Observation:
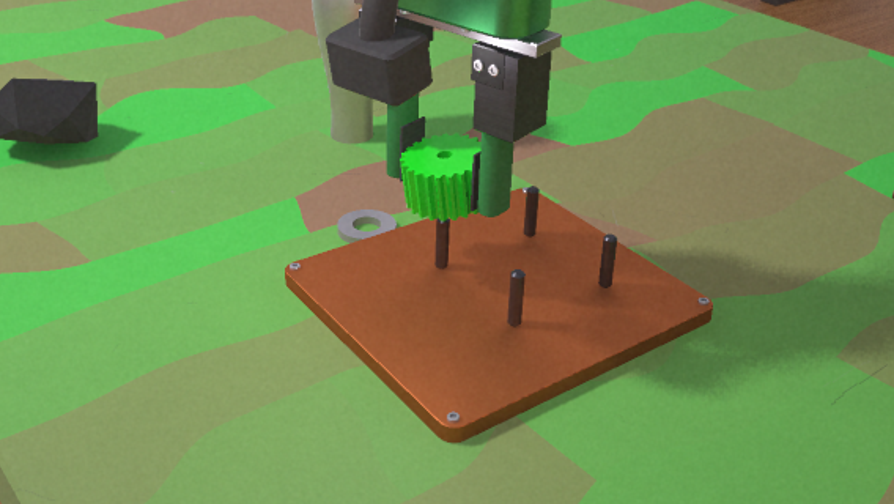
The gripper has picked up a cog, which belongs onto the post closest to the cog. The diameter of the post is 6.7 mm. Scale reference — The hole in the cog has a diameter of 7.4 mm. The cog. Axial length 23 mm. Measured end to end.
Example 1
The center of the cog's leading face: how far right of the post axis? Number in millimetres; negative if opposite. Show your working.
Lower end at (449, 197), post at (443, 217)
Gap along the axis ≈ 11.9 mm
Pushed straight on, it lands at (448, 218)
Its miss has a component of 5.2 px right
Scale that way ≈ 2.06 px/mm
Offset = 5.2 / 2.06 = 2.5 mm
Final answer: 2.5
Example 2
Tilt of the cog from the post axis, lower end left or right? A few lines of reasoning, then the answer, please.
Lower end at (449, 197)
20 mm back along its center line: (445, 160)
If it were straight, that would be at (451, 159)
The difference has a component of 5.6 px left
At about 2.12 px/mm, that's 5.6 / 2.12 = 2.6 mm
Its top leans asin(2.6 / 20) = 7° that way, so its lower end points right
Final answer: right
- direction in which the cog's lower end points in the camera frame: [0.09, 0.89, 0.45]
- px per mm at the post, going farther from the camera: 1.0
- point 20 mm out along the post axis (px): (444, 180)
